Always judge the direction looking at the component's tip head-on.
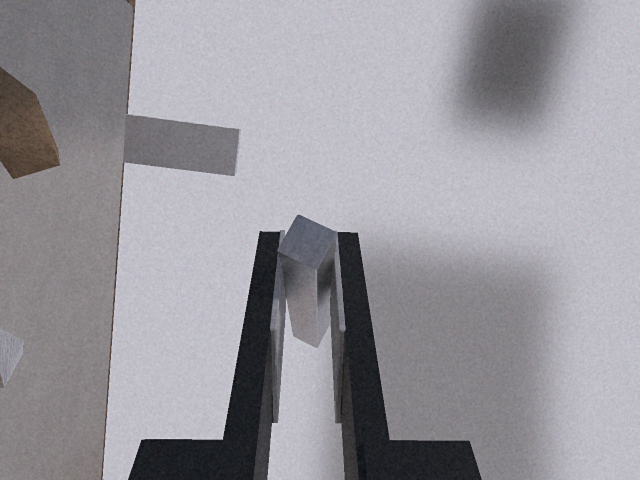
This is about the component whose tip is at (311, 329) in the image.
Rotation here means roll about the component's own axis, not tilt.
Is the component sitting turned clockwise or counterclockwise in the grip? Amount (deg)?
27° counterclockwise
